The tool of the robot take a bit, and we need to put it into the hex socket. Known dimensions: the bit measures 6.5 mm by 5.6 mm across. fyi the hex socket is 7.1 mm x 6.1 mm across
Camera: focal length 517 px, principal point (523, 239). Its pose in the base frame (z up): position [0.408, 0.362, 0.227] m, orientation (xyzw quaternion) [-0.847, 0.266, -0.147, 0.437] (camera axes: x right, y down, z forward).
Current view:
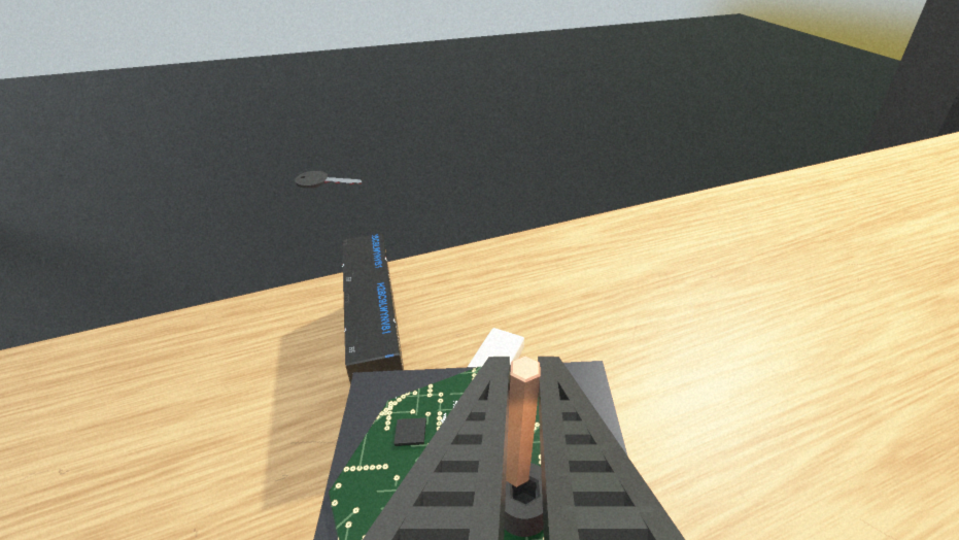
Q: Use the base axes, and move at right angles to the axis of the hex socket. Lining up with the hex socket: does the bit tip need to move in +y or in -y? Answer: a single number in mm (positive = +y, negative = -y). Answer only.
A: 0

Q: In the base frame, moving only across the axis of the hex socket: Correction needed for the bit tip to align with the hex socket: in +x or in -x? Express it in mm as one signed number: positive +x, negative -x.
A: 3

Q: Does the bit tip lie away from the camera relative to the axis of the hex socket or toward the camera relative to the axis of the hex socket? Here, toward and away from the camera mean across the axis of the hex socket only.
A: Toward

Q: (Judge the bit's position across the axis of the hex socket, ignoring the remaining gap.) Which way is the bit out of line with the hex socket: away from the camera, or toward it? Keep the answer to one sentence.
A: It is out of line toward the camera.

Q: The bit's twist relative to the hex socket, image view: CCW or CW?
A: CW

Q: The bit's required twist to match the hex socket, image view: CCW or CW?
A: CCW

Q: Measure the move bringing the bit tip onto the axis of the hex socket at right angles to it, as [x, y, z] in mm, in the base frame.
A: [2.9, 0.4, 0.0]

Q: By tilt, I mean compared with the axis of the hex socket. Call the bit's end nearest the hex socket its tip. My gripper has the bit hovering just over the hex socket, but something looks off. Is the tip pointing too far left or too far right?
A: Too far left.

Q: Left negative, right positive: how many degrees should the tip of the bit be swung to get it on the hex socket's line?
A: 2°

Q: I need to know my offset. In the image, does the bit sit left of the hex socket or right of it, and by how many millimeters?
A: Left of it, 2 mm

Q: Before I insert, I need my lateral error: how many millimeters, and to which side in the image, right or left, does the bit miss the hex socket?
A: 2 mm, left

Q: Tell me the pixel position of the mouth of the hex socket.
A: (524, 489)

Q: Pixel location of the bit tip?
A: (516, 474)

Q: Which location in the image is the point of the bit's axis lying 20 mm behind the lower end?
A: (520, 422)

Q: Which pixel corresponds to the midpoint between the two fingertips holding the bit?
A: (523, 369)

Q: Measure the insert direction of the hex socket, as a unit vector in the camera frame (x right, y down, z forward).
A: [-0.02, 0.82, 0.58]

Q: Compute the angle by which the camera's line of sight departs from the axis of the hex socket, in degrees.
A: 29

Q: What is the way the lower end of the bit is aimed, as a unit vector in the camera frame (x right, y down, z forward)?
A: [-0.05, 0.81, 0.59]

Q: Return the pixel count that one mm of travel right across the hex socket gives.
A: 4.0

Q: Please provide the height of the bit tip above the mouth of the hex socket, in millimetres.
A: 10

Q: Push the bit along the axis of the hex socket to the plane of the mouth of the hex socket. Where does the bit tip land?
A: (516, 497)
